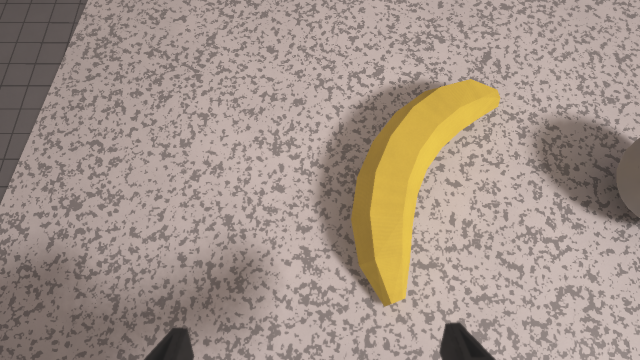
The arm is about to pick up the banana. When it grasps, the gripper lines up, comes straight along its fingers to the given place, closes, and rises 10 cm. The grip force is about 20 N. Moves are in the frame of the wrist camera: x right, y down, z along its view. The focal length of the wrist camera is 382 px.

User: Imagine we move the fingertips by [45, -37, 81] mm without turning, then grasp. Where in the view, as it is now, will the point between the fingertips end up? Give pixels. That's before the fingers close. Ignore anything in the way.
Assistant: [398, 213]

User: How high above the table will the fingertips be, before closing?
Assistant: 16 mm

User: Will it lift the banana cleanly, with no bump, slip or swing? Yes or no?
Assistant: Yes
